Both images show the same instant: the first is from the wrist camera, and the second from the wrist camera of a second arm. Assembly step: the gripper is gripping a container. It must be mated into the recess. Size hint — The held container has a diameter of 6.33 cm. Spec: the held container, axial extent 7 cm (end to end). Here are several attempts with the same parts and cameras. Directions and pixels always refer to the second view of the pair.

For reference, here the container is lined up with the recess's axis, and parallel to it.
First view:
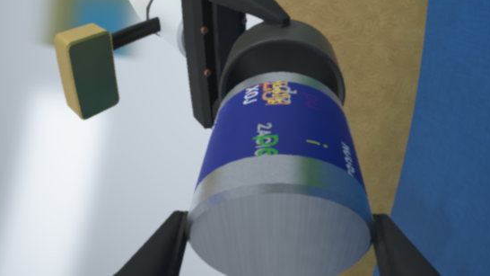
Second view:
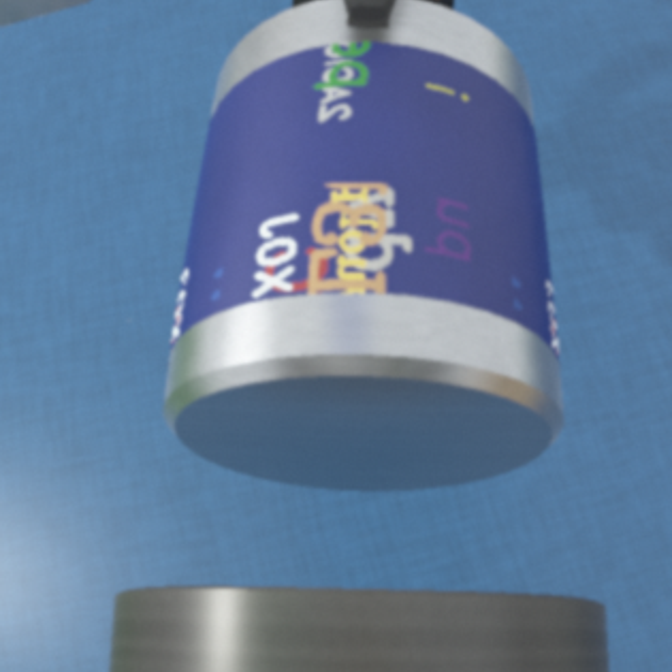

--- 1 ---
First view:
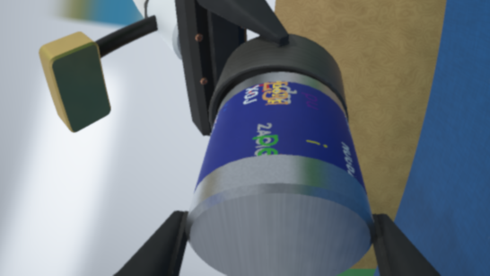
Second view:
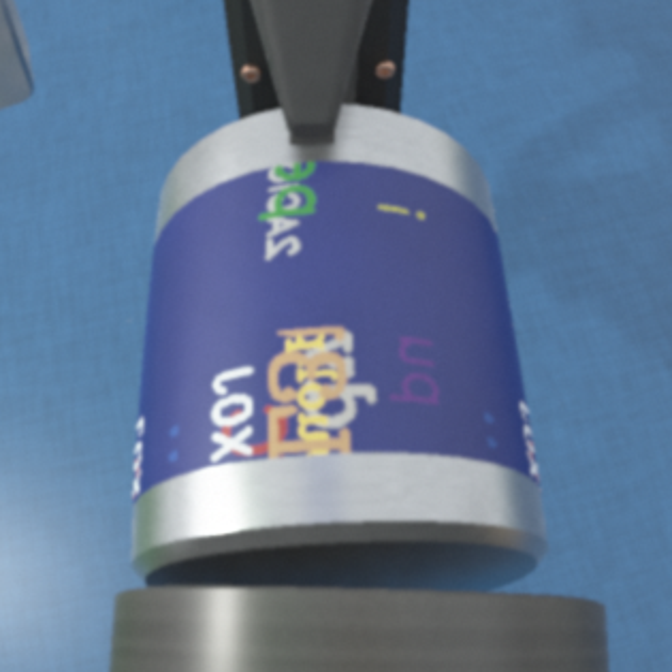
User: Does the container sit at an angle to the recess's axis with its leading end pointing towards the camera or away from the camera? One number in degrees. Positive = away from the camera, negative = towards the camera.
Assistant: -3
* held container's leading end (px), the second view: (341, 586)
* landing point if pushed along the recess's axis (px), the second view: (341, 617)

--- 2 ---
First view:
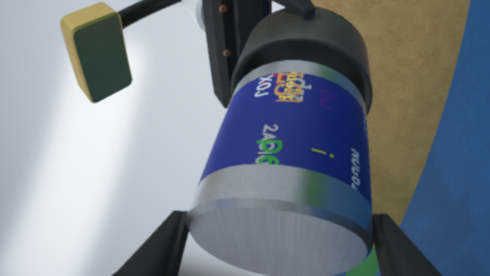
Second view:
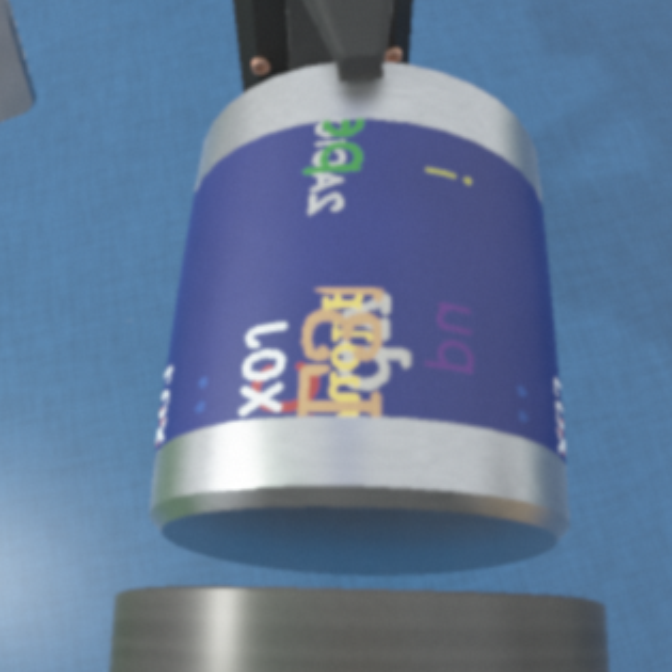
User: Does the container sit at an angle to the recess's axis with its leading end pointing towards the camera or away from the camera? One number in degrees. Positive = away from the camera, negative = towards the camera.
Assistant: 0
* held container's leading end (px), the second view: (359, 549)
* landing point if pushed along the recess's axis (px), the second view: (358, 616)

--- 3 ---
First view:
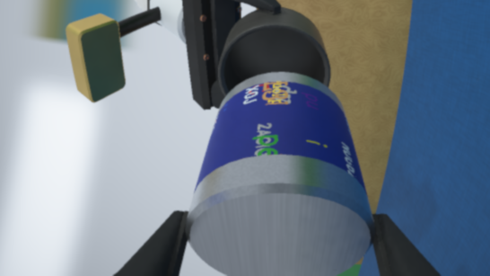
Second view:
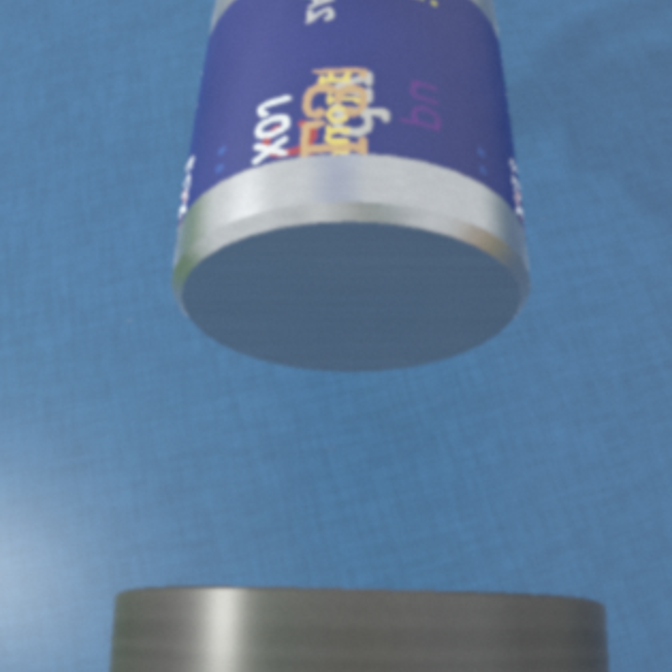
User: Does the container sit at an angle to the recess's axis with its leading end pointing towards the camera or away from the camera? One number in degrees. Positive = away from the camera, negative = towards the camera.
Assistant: 1
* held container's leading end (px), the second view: (350, 310)
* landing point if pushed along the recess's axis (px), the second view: (342, 617)
